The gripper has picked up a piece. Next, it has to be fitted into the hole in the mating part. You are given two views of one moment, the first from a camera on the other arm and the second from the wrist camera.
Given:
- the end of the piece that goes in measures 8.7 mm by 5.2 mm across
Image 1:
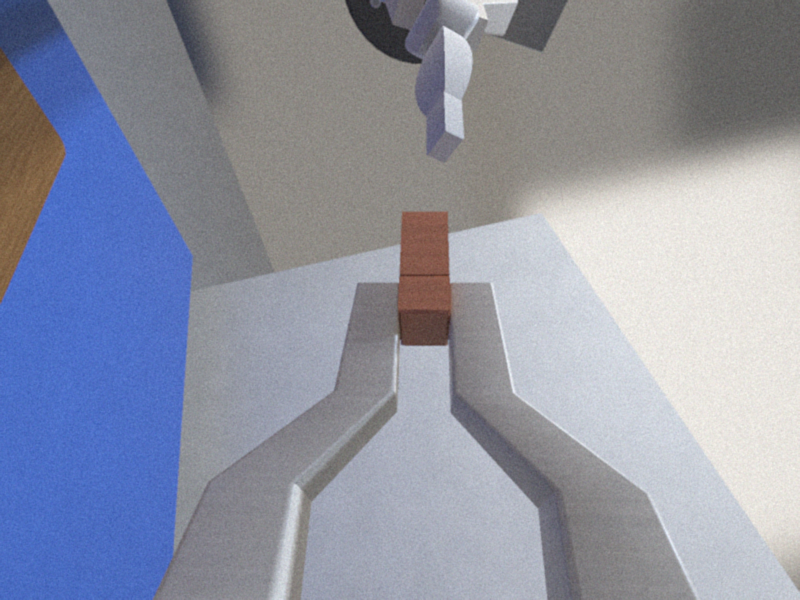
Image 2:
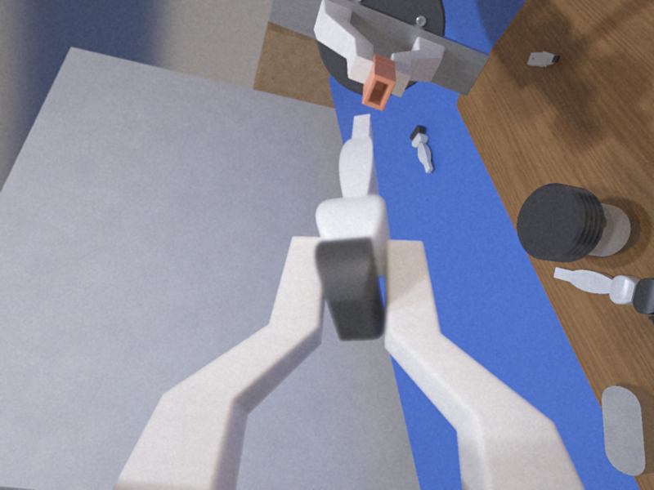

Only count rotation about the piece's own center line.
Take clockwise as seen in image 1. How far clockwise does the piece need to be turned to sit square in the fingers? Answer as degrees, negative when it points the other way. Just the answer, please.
-10.5
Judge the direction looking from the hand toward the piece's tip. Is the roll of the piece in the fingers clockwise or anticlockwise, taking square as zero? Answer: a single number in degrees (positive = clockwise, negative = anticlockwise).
-10.5
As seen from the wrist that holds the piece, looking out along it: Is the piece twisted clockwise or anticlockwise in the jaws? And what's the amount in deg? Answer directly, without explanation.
10.5° anticlockwise
